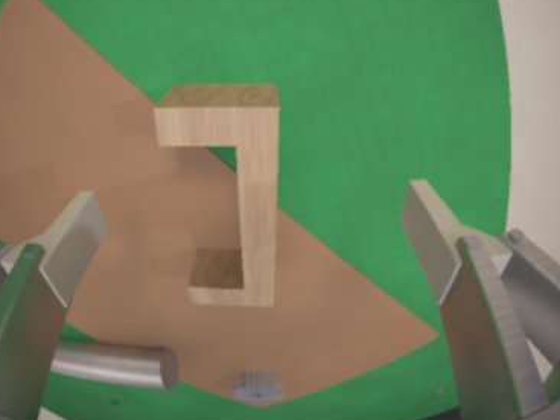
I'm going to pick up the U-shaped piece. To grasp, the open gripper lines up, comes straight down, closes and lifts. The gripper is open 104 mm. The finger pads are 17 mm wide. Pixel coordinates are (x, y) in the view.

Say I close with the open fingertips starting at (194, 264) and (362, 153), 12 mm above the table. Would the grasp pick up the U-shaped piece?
No
